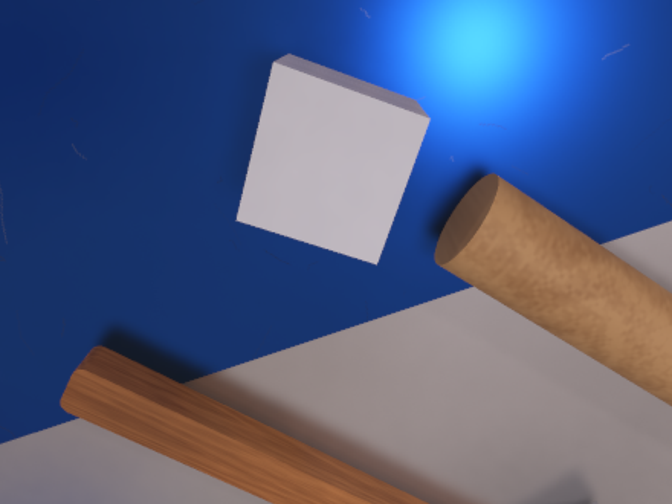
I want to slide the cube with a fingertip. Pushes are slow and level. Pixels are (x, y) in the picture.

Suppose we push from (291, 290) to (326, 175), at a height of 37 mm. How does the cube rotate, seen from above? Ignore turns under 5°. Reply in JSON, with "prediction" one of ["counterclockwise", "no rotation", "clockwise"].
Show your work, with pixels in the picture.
In the picture, it goes mostly up.
The center of mass is at (331, 156). Projected to the push's height, it's at (330, 165).
The push's line passes through the center of mass.
Pushing up, through the center of mass, slides it with almost no turn.
Answer: {"prediction": "no rotation"}
